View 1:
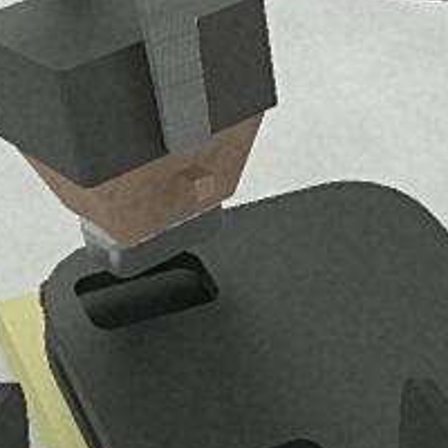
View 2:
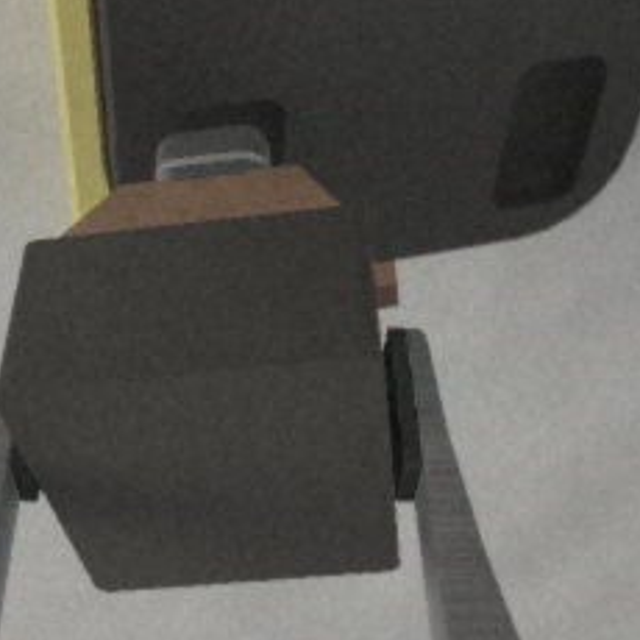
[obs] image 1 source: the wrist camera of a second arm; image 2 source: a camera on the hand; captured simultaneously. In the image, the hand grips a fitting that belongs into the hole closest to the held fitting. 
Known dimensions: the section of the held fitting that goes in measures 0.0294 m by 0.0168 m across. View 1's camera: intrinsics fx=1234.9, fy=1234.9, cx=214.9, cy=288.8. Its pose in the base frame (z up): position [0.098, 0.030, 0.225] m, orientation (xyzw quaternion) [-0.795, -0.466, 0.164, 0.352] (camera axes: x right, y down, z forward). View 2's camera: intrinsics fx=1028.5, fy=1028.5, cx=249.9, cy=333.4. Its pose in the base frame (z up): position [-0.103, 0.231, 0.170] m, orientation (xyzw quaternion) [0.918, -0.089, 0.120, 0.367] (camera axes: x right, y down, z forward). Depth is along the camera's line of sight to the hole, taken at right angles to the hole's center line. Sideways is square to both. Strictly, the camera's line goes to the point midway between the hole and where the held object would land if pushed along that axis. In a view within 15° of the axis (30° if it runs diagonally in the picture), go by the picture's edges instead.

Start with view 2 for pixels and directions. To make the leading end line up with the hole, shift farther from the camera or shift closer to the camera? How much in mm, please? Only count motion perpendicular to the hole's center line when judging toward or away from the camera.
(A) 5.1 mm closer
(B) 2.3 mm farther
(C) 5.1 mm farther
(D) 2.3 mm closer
C

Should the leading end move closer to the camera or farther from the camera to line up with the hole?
farther

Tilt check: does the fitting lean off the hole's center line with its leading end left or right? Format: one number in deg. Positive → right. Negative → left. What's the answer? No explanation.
+17

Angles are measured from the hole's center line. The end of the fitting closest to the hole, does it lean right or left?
It leans right.

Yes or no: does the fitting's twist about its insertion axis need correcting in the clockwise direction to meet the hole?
Yes

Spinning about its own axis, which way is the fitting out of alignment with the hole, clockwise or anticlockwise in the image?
It's out anticlockwise.

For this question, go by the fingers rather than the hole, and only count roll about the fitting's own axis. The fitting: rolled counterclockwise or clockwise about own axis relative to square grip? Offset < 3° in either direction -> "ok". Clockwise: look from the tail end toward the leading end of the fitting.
counterclockwise
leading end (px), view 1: (157, 242)
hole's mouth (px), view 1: (146, 289)
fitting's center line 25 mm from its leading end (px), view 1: (136, 141)
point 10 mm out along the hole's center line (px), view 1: (148, 256)
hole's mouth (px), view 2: (232, 183)
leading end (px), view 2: (224, 199)
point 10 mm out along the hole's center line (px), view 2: (249, 217)
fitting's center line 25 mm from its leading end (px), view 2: (222, 316)
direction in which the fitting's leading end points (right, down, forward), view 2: [0.00, -0.75, 0.66]
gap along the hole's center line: 9.5 mm
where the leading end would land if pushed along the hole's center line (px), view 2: (209, 167)
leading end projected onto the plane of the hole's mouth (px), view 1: (156, 273)
